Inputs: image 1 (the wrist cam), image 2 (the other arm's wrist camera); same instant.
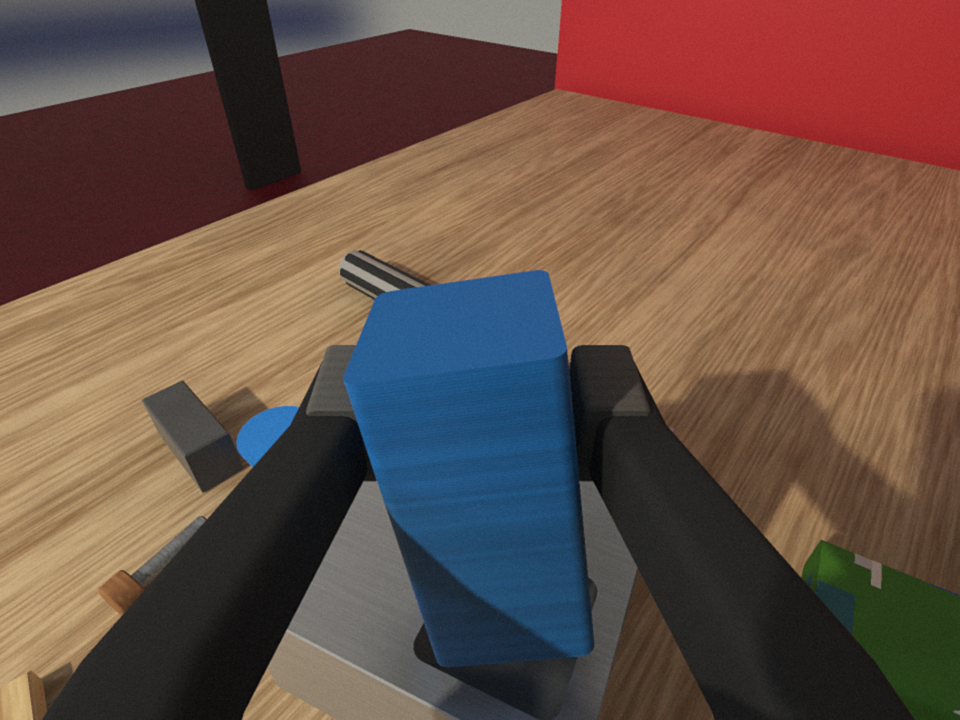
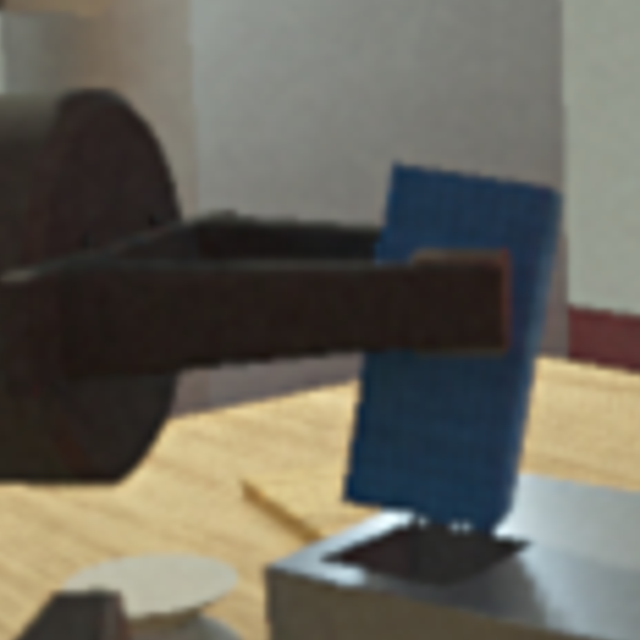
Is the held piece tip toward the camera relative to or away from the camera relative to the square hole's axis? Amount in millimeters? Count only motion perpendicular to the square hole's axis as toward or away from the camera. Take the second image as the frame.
0 mm
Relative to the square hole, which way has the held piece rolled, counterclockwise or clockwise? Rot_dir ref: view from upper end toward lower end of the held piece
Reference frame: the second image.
counterclockwise
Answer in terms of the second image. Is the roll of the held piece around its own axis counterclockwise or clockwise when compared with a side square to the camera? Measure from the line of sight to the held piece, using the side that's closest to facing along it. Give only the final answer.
clockwise
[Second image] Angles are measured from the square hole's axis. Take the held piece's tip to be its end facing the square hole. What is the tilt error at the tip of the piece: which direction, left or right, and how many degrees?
Left, 10.8°
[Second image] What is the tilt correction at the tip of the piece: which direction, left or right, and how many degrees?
Right, 10.8°
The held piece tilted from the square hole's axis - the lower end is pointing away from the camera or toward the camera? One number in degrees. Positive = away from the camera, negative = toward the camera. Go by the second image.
-7.2
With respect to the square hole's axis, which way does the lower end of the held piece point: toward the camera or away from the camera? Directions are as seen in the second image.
toward
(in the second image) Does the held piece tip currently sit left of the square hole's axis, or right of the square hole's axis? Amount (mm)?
right, 1 mm
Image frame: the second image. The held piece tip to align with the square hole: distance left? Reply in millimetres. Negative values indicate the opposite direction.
1
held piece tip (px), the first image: [511, 591]
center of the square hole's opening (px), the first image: [508, 616]
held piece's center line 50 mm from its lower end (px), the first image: [469, 381]
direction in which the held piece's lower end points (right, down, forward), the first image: [0.16, 0.85, 0.50]
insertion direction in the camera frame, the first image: [0.00, 0.77, 0.64]
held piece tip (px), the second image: [429, 507]
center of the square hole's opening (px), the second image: [427, 551]
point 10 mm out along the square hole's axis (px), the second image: [426, 499]
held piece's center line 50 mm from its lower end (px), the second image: [472, 238]
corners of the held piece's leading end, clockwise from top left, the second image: [336, 503], [371, 483], [514, 510], [495, 533]
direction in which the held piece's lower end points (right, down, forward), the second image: [-0.16, 0.98, 0.11]
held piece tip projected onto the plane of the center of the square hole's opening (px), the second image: [430, 551]
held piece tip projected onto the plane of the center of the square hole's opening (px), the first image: [510, 613]
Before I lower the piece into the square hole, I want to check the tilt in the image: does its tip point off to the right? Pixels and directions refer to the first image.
Yes
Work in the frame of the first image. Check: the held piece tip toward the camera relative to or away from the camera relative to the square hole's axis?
away
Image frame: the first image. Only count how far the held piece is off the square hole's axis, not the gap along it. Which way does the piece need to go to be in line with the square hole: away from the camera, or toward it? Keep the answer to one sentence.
It needs to go toward the camera.
